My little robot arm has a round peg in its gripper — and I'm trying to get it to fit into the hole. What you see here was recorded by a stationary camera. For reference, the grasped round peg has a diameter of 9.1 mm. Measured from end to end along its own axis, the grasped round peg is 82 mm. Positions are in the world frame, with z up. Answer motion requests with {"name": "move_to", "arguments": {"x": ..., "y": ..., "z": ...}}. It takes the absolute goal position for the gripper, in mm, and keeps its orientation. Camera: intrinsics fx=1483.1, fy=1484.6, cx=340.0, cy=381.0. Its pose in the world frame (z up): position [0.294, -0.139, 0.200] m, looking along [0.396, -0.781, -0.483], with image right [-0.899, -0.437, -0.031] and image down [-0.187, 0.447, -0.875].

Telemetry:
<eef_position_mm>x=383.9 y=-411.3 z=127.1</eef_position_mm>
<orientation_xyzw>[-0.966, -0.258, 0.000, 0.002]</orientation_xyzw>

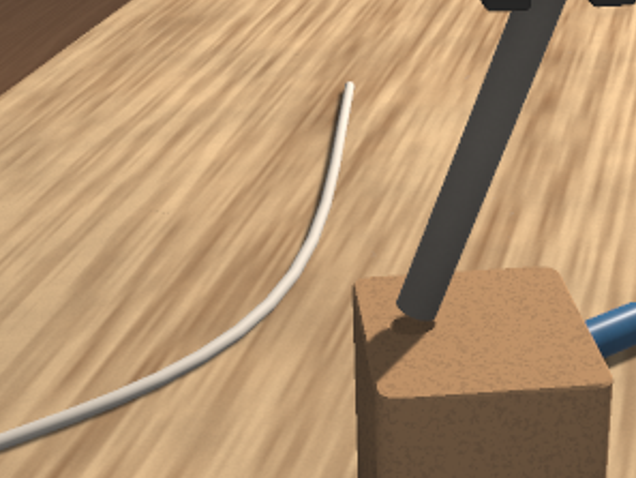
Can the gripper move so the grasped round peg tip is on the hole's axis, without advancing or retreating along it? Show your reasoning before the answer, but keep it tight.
Now at x=383.9 y=-411.3 z=127.1
Move by x=1.3 y=-0.4 z=0.0
x: 383.9 + 1.3 = 385.2
y: -411.3 - 0.4 = -411.7
z: 127.1 + 0.0 = 127.1
Final answer: {"name": "move_to", "arguments": {"x": 385.2, "y": -411.7, "z": 127.1}}
